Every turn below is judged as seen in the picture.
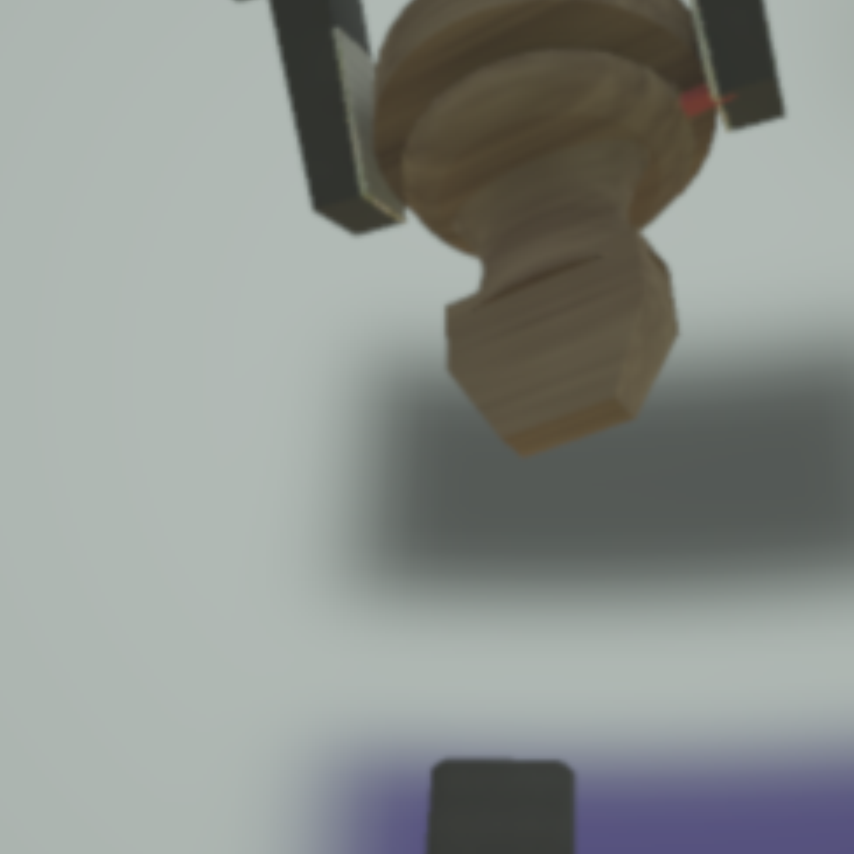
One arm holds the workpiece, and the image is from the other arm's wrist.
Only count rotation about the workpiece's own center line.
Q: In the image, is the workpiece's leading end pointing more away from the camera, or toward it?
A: Toward
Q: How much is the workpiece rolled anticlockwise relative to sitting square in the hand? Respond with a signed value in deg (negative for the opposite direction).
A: +11
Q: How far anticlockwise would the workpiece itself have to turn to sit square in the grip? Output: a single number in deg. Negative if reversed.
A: -11
